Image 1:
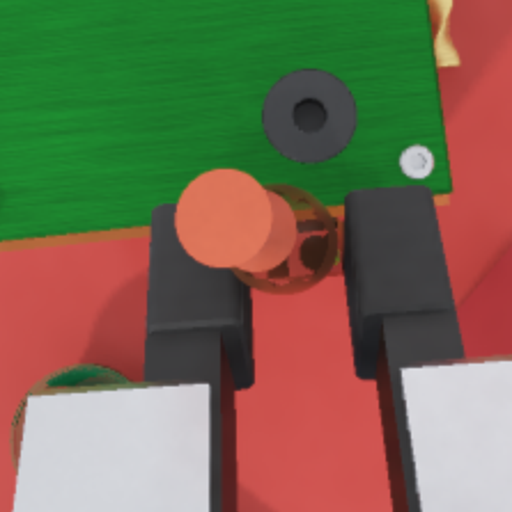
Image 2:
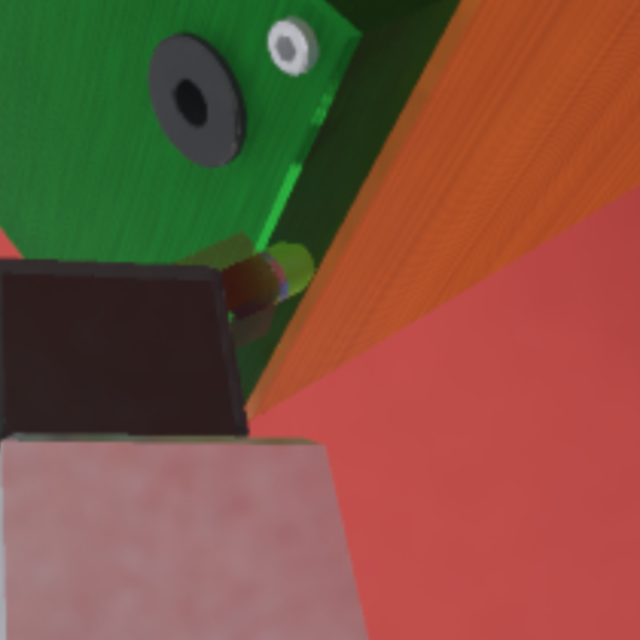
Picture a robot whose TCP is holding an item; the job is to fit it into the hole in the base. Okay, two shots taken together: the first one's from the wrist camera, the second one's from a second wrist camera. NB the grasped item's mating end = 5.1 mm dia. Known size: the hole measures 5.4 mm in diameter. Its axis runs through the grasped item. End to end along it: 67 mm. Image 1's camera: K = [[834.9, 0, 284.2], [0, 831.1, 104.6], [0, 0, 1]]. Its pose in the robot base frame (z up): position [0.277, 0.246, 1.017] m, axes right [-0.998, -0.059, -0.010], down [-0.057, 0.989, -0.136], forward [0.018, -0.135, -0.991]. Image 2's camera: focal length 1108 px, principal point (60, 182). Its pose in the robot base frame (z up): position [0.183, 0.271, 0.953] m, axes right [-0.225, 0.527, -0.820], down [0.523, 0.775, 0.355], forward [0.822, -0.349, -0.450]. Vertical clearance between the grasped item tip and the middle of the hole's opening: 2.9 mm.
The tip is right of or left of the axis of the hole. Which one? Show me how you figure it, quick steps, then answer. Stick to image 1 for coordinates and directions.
Tip at (324, 255), hole at (309, 115)
Gap along the axis ≈ 2.9 mm
Pushed straight in, it lands at (323, 255)
Its miss has a component of 12.9 px right
Scale that way ≈ 6.31 px/mm
Offset = 12.9 / 6.31 = 2.0 mm
Answer: right

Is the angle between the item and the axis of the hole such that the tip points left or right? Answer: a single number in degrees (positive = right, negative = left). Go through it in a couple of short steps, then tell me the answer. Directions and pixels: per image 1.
Tip at (324, 255)
50 mm back along its center line: (263, 232)
If it were straight, that would be at (343, 279)
The difference has a component of 79.7 px left
At about 10.57 px/mm, that's 79.7 / 10.57 = 7.5 mm
Its rear end leans asin(7.5 / 50) = 9° that way, so its tip points right
Answer: +9

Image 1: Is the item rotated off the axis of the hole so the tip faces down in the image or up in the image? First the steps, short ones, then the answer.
Tip at (324, 255)
50 mm back along its center line: (263, 232)
If it were straight, that would be at (343, 279)
The difference has a component of 45.7 px up in the image
At about 10.68 px/mm, that's 45.7 / 10.68 = 4.3 mm
Its rear end leans asin(4.3 / 50) = 5° that way, so its tip points down in the image
Answer: down

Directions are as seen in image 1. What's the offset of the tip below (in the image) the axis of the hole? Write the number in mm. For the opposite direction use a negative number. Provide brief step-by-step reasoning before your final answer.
Tip at (324, 255), hole at (309, 115)
Gap along the axis ≈ 2.9 mm
Pushed straight in, it lands at (323, 255)
Its miss has a component of 140.0 px down in the image
Scale that way ≈ 6.31 px/mm
Offset = 140.0 / 6.31 = 22.2 mm
Answer: +22.2
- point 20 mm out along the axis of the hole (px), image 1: (312, 96)
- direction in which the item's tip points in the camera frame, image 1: [0.16, 0.22, 0.96]
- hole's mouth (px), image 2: (189, 103)
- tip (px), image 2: (303, 260)
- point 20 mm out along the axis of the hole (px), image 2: (39, 167)
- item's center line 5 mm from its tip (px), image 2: (262, 280)
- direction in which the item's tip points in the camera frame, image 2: [0.88, -0.37, 0.29]
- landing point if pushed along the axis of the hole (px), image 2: (324, 248)

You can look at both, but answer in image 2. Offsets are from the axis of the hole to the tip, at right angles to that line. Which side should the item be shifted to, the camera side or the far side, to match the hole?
The far side, 10.3 mm.
